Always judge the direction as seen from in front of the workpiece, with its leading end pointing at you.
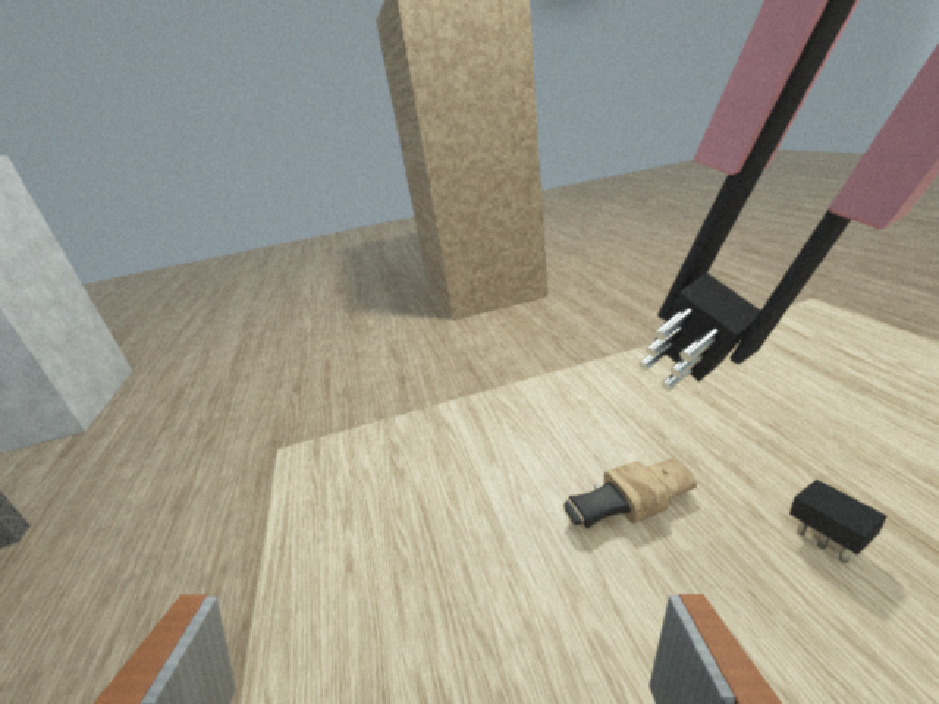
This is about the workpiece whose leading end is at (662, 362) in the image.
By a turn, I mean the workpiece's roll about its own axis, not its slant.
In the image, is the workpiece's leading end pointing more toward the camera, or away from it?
toward

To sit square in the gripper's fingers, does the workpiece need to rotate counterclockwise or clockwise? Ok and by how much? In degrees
counterclockwise, 7.6 deg
